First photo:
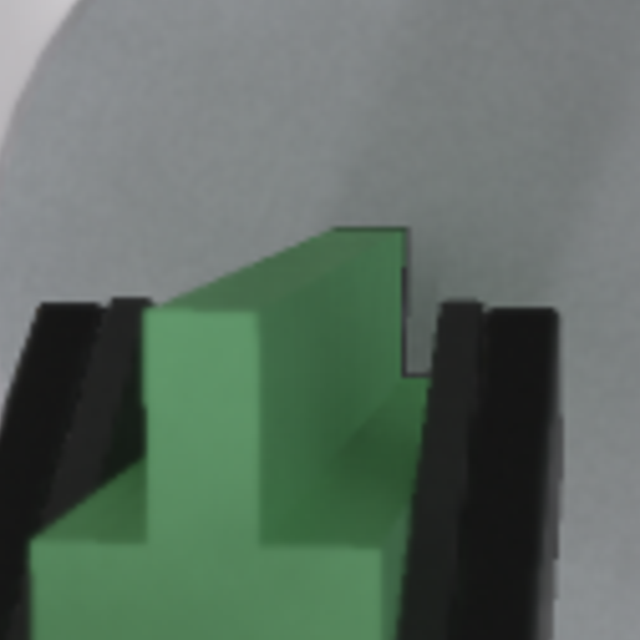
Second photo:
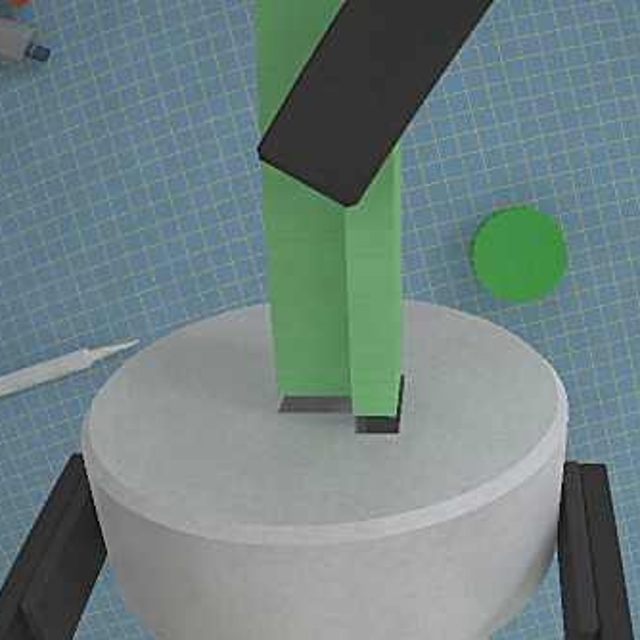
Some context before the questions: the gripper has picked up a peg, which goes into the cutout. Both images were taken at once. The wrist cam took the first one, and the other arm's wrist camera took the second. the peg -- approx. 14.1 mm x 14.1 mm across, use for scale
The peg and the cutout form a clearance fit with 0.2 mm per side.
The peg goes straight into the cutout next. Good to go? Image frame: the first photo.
Yes. It's lined up and straight, so push it straight in.
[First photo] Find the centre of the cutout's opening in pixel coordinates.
[369, 340]
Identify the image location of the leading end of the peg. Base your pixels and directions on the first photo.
[366, 342]
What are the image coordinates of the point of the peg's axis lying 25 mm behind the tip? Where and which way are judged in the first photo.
[310, 392]
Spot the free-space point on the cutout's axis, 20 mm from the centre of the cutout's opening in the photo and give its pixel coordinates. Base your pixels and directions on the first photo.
[325, 377]
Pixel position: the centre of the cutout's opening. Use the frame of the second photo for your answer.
[341, 402]
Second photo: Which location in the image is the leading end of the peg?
[339, 386]
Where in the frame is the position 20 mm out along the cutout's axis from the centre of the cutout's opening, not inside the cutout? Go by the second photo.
[333, 242]
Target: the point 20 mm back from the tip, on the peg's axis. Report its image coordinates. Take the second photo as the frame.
[332, 223]
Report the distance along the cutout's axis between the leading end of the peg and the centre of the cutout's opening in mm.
2.1 mm
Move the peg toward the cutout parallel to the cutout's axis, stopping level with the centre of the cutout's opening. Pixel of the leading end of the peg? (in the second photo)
[340, 402]
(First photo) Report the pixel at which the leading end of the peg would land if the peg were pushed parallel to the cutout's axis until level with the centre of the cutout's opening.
[370, 339]
